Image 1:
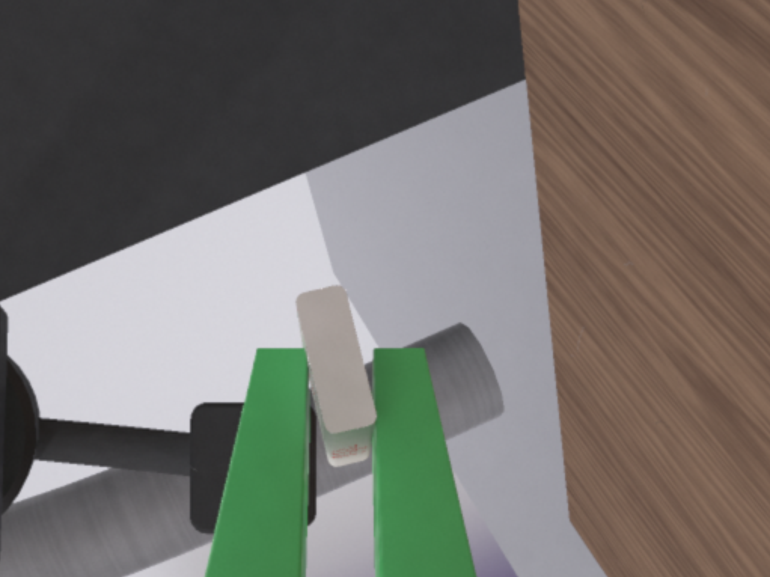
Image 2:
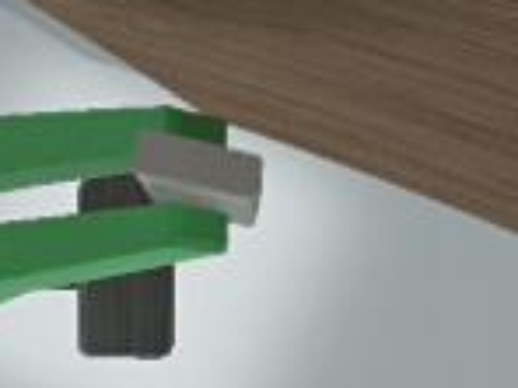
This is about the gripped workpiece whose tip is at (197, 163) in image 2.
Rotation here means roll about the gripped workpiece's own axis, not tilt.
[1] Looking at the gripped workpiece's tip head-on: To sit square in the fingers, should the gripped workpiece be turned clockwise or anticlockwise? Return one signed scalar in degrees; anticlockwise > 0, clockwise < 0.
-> +13.4
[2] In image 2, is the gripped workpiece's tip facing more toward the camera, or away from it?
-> toward
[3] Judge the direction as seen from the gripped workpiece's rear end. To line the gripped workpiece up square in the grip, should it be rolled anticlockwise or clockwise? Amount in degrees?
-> clockwise, 13.4 degrees
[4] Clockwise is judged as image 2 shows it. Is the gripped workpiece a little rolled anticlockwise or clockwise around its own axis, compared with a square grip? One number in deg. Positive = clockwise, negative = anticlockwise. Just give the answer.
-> +13.4
